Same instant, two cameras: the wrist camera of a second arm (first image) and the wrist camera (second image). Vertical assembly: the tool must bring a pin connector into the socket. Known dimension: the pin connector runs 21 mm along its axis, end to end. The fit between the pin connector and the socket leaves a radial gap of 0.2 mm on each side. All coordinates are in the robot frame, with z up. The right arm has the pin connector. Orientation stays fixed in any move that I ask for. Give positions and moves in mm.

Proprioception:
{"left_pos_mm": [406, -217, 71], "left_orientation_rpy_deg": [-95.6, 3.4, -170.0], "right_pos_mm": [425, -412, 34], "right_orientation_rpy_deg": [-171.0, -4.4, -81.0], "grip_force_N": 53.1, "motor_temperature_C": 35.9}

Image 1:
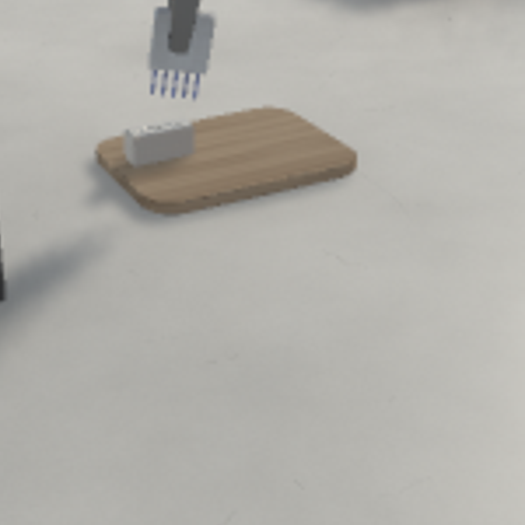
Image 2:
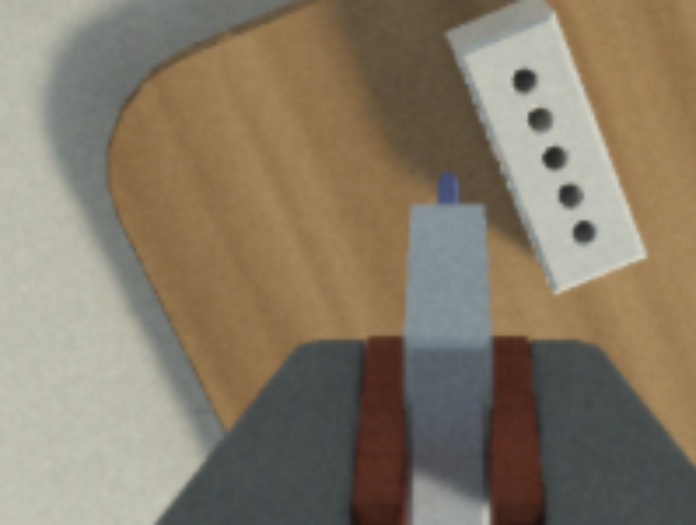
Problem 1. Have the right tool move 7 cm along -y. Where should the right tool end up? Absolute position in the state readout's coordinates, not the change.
[425, -482, 34]
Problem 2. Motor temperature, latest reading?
35.9 C
